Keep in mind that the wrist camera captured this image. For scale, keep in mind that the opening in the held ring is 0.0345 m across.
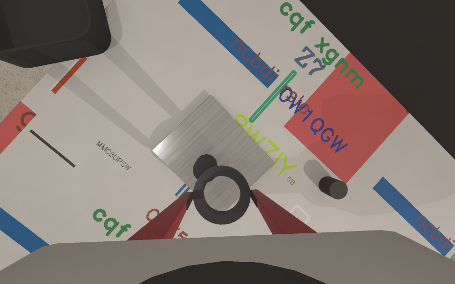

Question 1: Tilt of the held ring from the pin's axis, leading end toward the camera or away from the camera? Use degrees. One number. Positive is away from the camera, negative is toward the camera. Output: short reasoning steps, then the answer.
If it were straight, the held ring would be seen about 19° from end-on
It's seen about 13° from end-on
Its back end leans 19 - 13 = 6° toward the camera, so its leading end points away from the camera
So: 6

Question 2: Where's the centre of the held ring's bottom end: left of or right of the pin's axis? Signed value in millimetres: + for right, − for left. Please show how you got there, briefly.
Leading end at (222, 192), pin at (205, 169)
Gap along the axis ≈ 5.6 mm
Pushed straight on, it lands at (221, 190)
Its miss has a component of 16.3 px right
Scale that way ≈ 1.02 px/mm
Offset = 16.3 / 1.02 = 16.0 mm
So: 16.0

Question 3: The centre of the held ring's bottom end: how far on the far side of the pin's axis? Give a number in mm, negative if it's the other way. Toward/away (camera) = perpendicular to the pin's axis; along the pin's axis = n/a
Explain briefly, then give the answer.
Leading end at (222, 192), pin at (205, 169)
Gap along the axis ≈ 5.6 mm
Pushed straight on, it lands at (221, 190)
Its miss has a component of 21.2 px away from the camera
Scale that way ≈ 1.0 px/mm
Offset = 21.2 / 1.0 = 21.2 mm
So: 21.2
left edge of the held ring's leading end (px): (194, 192)
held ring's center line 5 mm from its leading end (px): (221, 194)
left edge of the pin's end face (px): (192, 170)
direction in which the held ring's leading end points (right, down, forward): [0.03, 0.06, 1.00]
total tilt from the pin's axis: 8 deg
